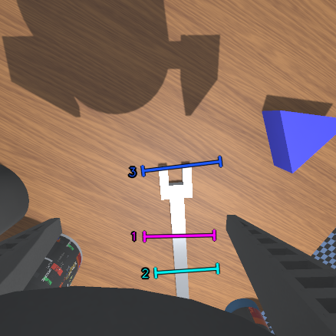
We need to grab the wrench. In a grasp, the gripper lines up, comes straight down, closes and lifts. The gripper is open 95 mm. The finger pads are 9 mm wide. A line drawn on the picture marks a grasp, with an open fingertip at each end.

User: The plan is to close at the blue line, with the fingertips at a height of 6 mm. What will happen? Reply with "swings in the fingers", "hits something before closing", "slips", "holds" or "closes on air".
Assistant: swings in the fingers
